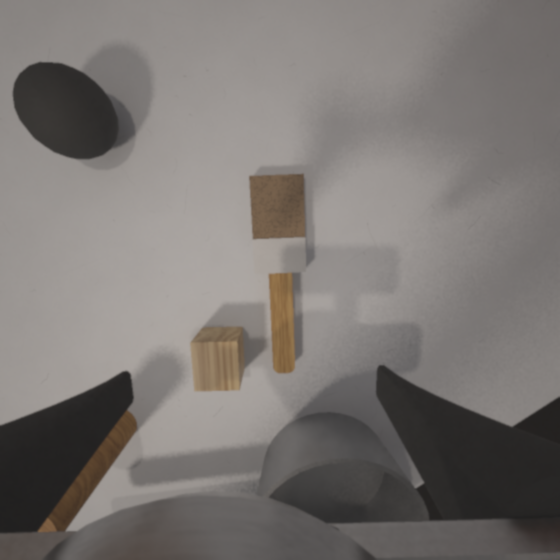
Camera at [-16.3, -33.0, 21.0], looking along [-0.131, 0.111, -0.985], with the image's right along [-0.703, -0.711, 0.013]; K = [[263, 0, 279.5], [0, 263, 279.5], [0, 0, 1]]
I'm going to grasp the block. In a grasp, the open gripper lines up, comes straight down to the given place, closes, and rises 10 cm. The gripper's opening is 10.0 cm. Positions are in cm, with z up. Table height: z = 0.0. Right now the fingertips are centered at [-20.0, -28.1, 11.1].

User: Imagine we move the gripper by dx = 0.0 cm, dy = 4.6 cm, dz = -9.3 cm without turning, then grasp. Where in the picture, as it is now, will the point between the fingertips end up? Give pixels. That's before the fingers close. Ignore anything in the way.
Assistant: [223, 354]

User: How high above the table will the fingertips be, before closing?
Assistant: 1.8 cm

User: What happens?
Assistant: It's held firmly, and lifts cleanly.
